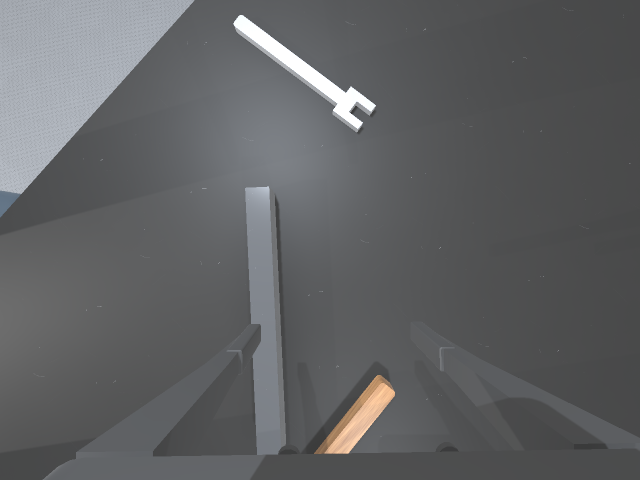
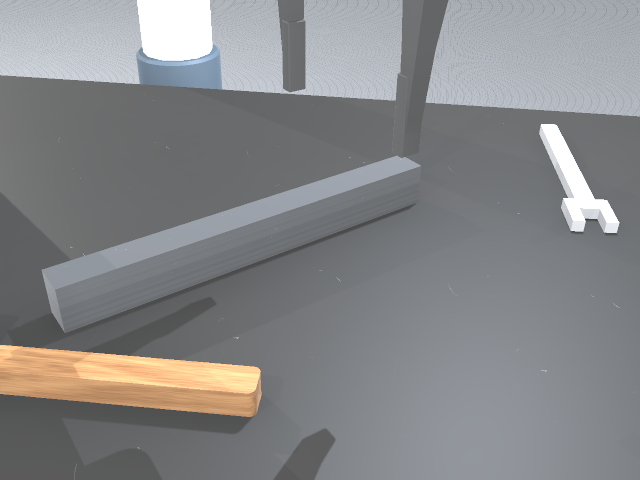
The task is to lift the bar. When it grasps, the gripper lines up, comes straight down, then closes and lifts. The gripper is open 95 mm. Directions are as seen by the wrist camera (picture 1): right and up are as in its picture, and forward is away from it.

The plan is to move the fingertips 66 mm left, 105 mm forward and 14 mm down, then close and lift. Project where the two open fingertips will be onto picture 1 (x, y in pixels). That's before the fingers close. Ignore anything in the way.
(221, 310) and (311, 308)

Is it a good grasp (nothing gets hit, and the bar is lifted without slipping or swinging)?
Yes.

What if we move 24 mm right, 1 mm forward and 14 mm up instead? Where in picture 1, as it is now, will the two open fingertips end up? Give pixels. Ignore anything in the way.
(299, 310) and (447, 308)

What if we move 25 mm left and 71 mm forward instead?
(251, 304) and (355, 303)

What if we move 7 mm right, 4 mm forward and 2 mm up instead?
(273, 328) and (419, 326)

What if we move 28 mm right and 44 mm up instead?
(304, 264) and (453, 262)
